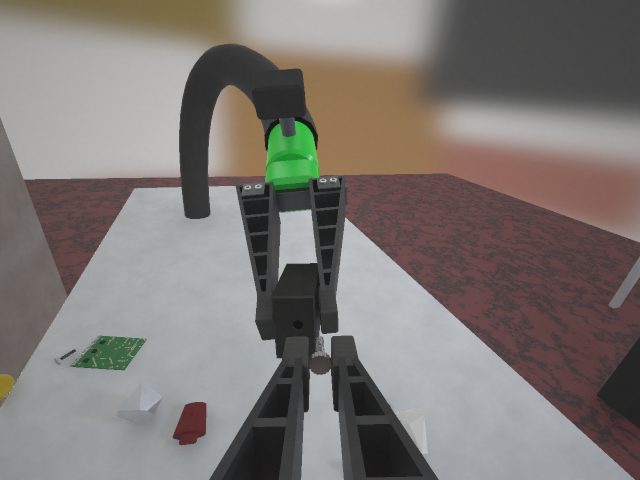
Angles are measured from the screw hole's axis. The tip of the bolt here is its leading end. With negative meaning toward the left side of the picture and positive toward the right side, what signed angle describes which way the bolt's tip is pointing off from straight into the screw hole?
-3°

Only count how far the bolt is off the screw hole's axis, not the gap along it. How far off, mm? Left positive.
-12 mm

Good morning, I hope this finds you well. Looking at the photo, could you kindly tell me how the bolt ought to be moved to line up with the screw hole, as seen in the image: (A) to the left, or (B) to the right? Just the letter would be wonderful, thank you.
A

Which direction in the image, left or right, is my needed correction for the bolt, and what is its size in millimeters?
Left, 12 mm
